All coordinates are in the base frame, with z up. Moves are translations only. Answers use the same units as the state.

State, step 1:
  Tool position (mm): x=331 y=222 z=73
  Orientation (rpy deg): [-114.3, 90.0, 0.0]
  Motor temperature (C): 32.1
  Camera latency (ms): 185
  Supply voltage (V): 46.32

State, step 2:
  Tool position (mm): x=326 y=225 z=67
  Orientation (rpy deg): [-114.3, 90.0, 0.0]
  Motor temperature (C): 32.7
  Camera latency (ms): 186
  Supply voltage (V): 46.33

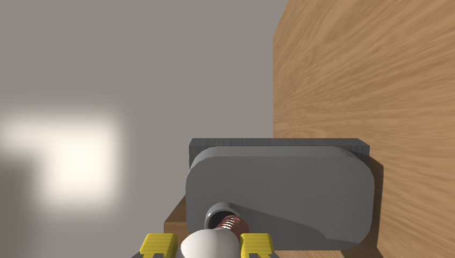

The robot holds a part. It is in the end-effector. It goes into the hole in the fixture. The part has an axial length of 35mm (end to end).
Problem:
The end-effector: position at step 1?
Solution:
x=331 y=222 z=73
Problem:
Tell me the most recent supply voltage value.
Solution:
46.33 V
